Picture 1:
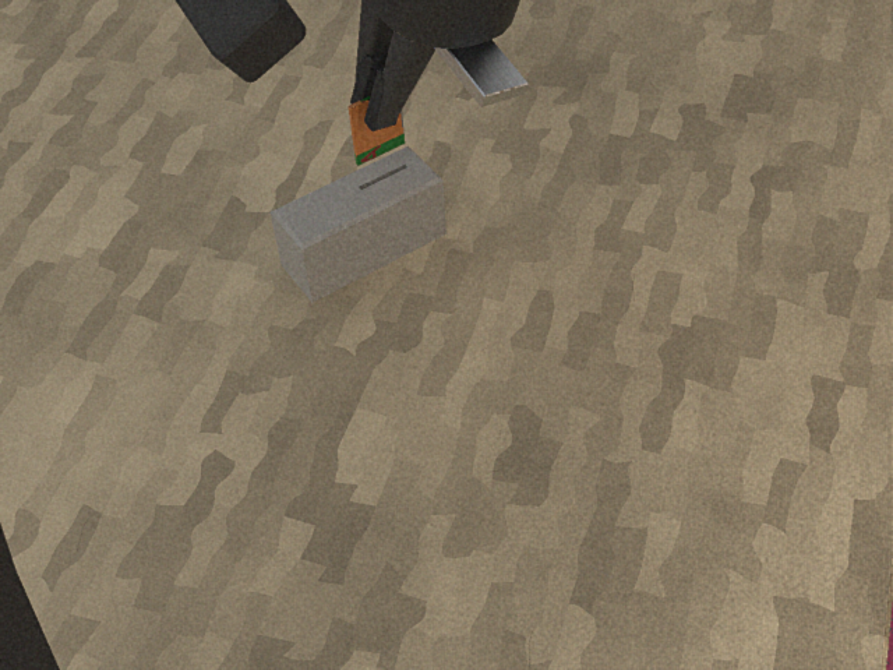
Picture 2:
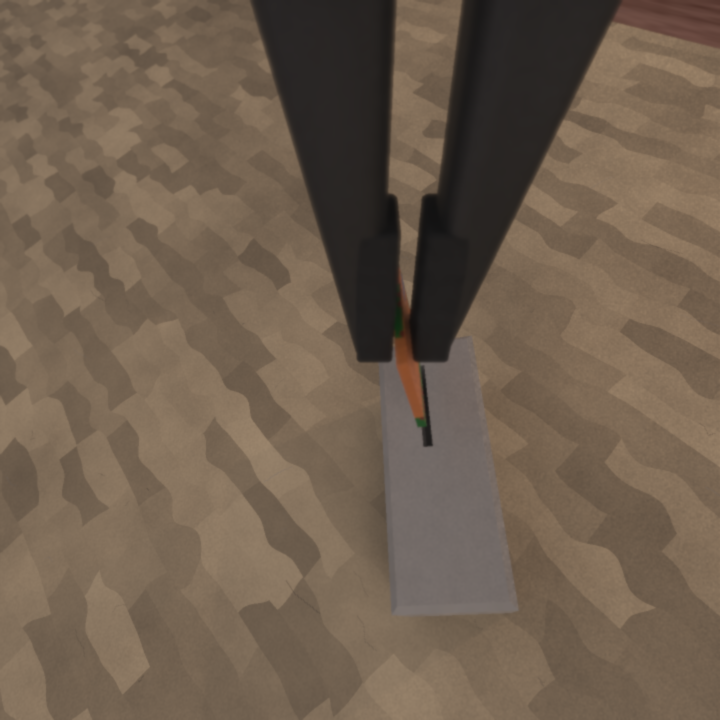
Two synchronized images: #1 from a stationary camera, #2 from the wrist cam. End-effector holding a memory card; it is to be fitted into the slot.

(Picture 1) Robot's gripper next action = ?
It's lined up and straight, so guide it straight in.
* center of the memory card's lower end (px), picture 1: (380, 153)
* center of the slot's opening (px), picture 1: (383, 177)
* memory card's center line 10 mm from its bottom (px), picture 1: (378, 136)
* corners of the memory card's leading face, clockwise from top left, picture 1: (355, 163), (402, 141), (405, 144), (358, 166)
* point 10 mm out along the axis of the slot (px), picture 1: (381, 160)
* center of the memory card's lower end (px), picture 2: (417, 382)
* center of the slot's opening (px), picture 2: (423, 404)
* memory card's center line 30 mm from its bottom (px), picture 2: (399, 316)
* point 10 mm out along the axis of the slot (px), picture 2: (419, 388)
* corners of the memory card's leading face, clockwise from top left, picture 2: (410, 342), (417, 341), (426, 426), (417, 427)
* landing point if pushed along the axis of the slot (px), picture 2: (423, 403)
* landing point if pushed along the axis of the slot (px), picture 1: (383, 177)
